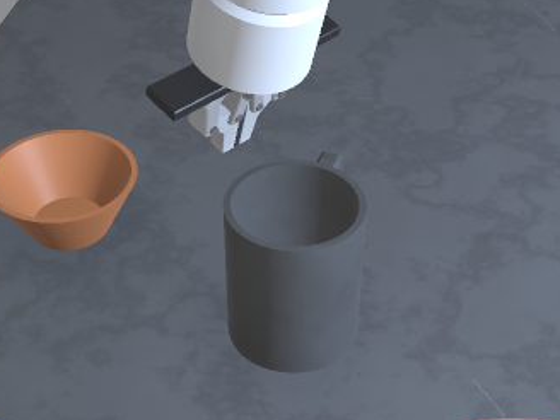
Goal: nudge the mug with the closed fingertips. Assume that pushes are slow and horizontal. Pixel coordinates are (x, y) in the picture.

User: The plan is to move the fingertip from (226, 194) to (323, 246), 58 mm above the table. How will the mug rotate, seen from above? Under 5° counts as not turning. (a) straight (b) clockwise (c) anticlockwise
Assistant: a
